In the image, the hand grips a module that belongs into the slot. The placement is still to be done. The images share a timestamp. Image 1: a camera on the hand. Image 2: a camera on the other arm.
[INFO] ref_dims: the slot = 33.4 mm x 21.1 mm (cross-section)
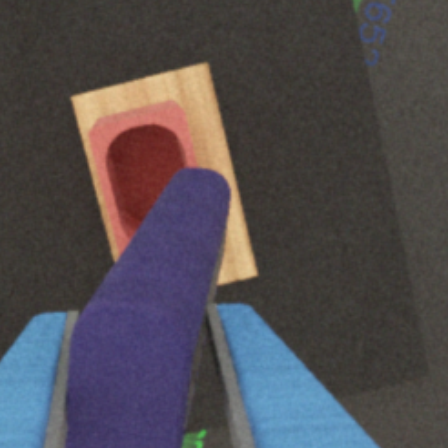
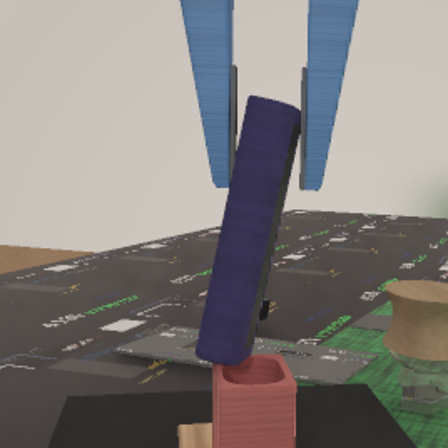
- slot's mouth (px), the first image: [152, 187]
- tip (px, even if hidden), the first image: [196, 220]
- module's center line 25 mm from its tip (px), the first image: [184, 251]
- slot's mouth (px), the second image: [252, 369]
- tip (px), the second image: [223, 354]
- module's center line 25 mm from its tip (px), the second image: [238, 288]
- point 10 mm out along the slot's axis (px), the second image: [252, 342]
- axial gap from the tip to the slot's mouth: 2.6 mm
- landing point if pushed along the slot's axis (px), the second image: [223, 361]
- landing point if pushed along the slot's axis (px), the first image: [195, 218]
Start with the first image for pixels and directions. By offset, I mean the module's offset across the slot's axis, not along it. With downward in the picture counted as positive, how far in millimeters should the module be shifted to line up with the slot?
-8.3 mm
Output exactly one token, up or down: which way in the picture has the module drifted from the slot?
down
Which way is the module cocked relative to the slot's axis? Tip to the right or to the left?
right
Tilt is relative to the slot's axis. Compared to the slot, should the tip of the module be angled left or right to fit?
Left.
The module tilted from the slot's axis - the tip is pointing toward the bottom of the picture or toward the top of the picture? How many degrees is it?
up, 3 degrees
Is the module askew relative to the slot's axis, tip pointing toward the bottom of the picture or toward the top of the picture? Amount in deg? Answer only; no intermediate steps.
up, 3 degrees
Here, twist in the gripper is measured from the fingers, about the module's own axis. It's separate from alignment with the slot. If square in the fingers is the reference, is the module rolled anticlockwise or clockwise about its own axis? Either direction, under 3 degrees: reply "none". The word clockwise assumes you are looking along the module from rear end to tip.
clockwise
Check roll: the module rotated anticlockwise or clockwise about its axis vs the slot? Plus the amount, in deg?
clockwise, 20 degrees
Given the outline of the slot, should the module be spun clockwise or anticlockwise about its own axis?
anticlockwise
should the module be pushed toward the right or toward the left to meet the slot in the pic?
toward the left
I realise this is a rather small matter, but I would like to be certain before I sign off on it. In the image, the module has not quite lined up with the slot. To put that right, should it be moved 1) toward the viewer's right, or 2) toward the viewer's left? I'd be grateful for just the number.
2
